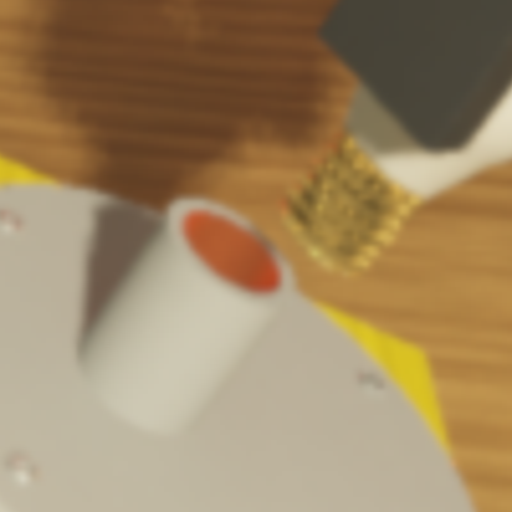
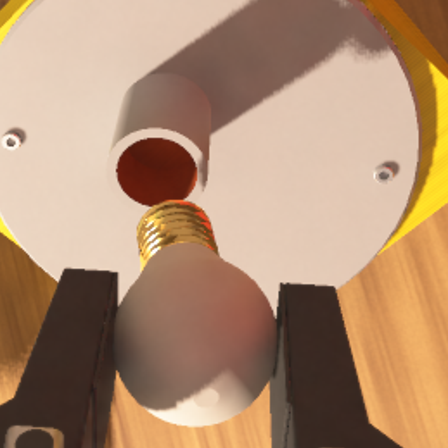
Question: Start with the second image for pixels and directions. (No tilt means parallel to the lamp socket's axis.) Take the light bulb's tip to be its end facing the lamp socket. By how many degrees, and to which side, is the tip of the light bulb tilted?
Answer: 10° to the left
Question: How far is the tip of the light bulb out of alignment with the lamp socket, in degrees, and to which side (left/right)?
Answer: 10 degrees, left
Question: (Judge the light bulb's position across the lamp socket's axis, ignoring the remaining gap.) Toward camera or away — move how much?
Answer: 6.5 mm toward the camera.
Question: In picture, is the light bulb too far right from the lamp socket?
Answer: Yes
